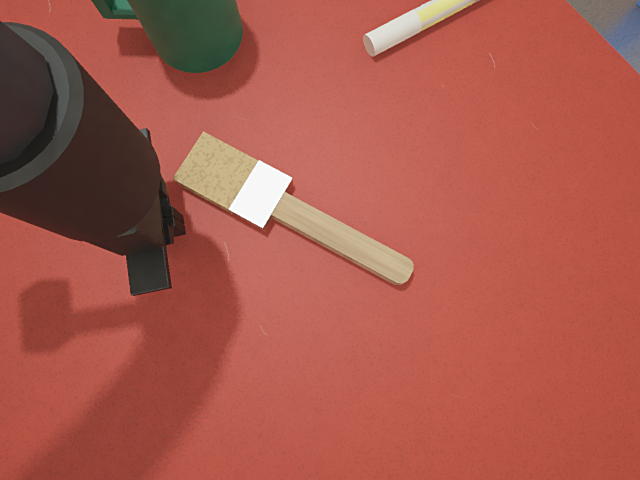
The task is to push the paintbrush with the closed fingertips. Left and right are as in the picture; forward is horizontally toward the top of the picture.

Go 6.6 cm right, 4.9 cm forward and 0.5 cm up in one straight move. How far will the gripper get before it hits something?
About 1.9 cm
